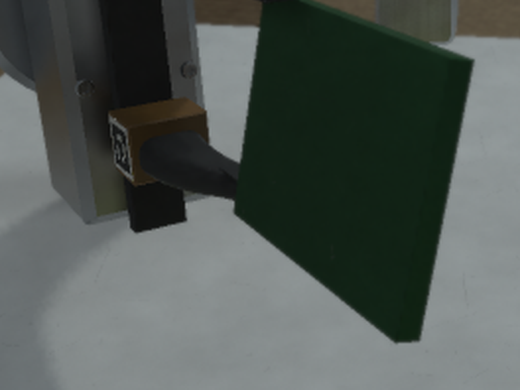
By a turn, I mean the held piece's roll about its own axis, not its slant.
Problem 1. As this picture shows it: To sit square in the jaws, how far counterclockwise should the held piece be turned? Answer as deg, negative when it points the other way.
+14

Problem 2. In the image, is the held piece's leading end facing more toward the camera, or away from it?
Toward

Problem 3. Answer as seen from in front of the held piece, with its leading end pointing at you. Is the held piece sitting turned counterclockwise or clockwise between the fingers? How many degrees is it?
Clockwise, 14°

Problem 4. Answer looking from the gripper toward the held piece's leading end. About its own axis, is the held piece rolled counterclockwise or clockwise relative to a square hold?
Counterclockwise

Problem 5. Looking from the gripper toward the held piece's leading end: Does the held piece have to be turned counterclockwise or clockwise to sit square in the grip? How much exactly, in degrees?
Clockwise, 14°
